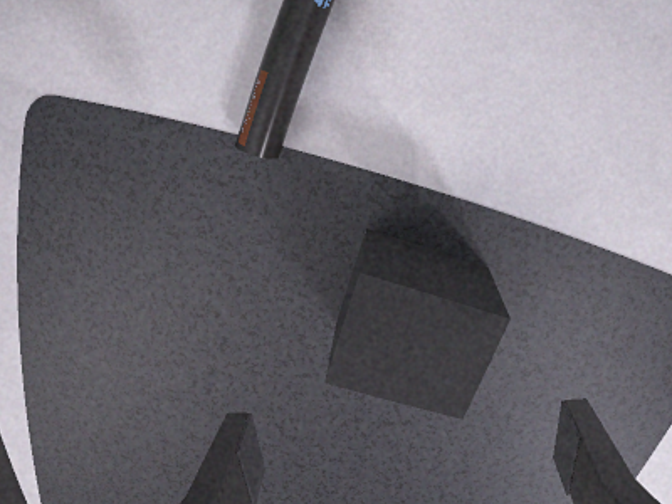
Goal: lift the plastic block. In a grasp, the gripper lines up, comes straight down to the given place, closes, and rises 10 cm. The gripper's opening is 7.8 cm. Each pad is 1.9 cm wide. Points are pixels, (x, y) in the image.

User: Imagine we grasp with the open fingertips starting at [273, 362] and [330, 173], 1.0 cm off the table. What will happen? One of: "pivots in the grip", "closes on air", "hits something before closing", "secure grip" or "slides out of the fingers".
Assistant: closes on air
